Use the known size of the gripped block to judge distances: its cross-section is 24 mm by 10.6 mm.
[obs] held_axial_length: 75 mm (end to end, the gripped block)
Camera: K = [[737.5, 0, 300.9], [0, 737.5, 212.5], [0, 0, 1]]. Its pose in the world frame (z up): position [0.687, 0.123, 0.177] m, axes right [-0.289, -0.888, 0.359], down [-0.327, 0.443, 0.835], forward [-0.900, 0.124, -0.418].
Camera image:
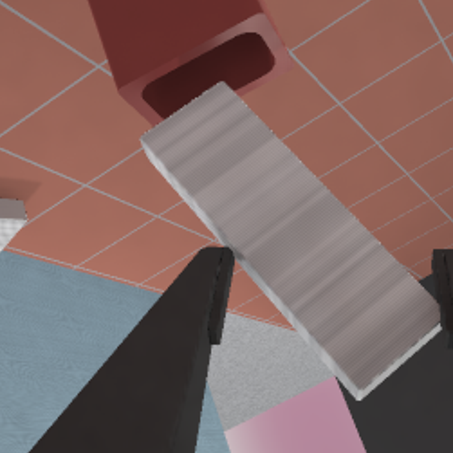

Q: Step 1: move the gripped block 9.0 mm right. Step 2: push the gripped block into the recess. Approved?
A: No. Swing the gripped block's back end 19° left and 2° toward the camera, pivoting on its leading end. Turn it 16° counterclockwise, as seen from its back end. Then make that move, and push it straight in.

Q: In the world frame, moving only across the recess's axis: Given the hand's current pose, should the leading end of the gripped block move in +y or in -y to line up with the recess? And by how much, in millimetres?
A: -y, 9.1 mm

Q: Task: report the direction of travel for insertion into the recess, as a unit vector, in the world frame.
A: [0.00, 0.00, -1.00]

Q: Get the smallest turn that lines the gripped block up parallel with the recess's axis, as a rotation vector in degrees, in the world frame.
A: [-18, 6, 0]

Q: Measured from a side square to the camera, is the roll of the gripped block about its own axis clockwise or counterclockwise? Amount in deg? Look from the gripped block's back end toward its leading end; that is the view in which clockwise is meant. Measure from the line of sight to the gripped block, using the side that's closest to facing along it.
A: Clockwise, 14°
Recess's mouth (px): [210, 78]
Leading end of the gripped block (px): [184, 119]
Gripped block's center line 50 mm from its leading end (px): [323, 271]
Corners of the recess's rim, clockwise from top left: [134, 91], [255, 25], [280, 66], [169, 125]
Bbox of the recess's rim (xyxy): [134, 25, 280, 125]
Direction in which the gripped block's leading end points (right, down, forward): [-0.64, -0.69, 0.34]

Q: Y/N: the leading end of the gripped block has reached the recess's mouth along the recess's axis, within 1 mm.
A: No
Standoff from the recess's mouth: 7.5 mm
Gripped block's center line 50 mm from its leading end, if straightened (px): [255, 308]
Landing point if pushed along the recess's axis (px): [175, 94]
